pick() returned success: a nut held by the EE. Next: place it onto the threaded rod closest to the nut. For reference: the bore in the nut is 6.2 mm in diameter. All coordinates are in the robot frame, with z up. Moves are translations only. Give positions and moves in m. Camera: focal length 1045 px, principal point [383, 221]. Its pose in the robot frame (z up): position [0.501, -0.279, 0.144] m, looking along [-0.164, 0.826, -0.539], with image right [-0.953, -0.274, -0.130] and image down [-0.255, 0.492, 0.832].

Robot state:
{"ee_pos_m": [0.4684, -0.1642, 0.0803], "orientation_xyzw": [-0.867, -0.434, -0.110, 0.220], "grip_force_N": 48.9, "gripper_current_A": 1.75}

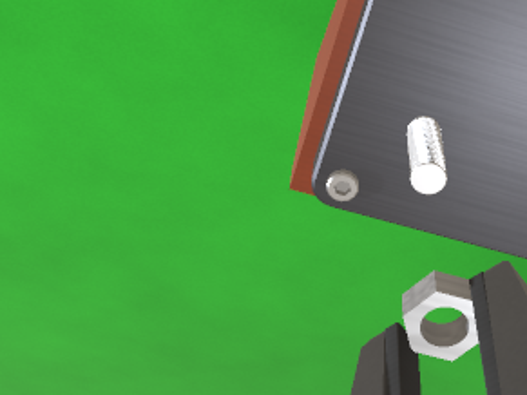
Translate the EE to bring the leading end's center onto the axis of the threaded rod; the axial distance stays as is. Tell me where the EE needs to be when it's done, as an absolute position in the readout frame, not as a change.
[0.4684, -0.1642, 0.0803]

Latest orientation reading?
[-0.867, -0.434, -0.110, 0.220]

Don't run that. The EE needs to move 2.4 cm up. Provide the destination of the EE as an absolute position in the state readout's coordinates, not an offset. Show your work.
Now at [0.4684, -0.1642, 0.0803]
Move by [0.0000, 0.0000, 0.0240]
x: 0.4684 + 0.0000 = 0.4684
y: -0.1642 + 0.0000 = -0.1642
z: 0.0803 + 0.0240 = 0.1043
Answer: [0.4684, -0.1642, 0.1043]
